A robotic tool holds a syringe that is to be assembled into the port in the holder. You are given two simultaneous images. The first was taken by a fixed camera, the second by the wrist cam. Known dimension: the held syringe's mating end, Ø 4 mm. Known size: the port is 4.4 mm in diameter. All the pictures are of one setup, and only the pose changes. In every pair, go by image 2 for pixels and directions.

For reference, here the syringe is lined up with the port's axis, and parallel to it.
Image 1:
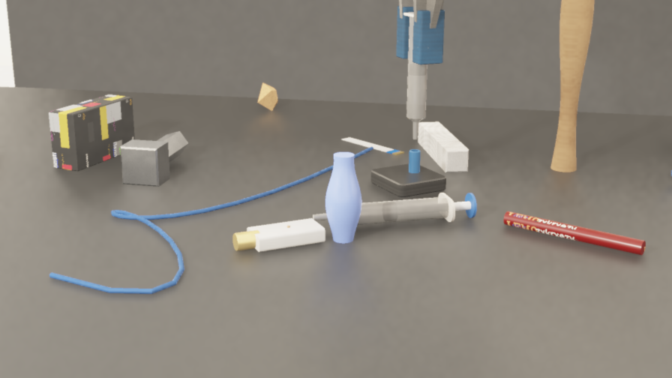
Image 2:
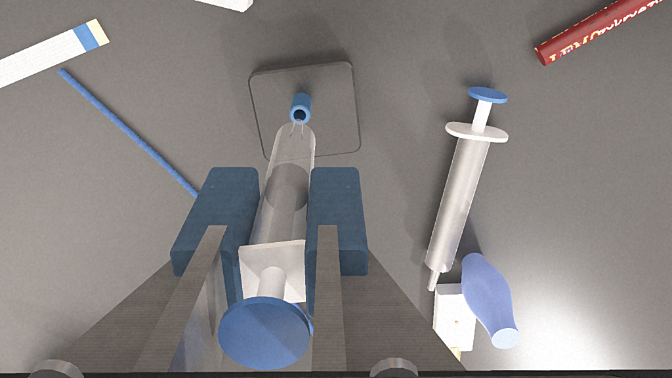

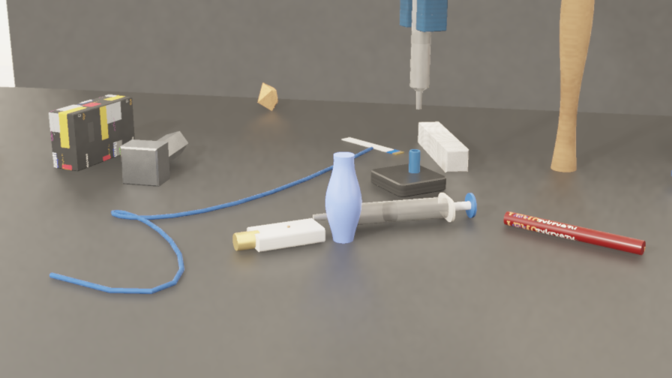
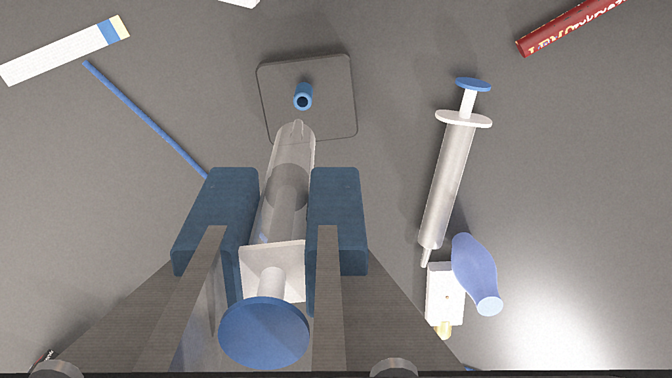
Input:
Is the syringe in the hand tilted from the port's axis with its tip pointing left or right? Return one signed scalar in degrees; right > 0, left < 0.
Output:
0
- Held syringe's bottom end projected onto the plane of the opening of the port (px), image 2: [302, 97]
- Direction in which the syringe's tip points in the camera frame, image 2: [-0.01, -0.48, 0.88]
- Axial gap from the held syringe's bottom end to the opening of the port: 27.3 mm
